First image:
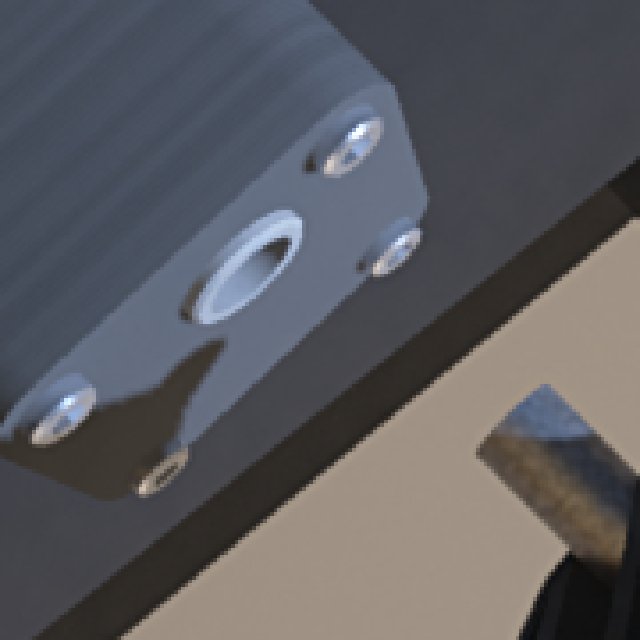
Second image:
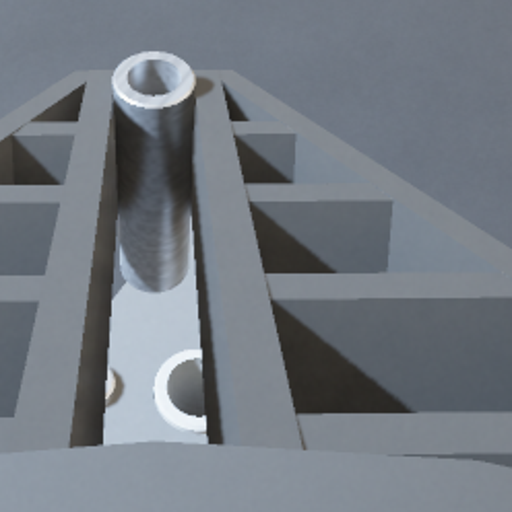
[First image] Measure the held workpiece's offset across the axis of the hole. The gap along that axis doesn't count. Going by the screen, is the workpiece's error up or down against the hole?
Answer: The error is up on the screen.
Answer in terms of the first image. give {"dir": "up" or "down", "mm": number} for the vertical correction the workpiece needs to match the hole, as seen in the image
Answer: {"dir": "down", "mm": 6.4}
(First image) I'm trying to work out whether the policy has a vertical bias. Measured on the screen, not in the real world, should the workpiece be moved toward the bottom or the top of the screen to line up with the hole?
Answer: Bottom
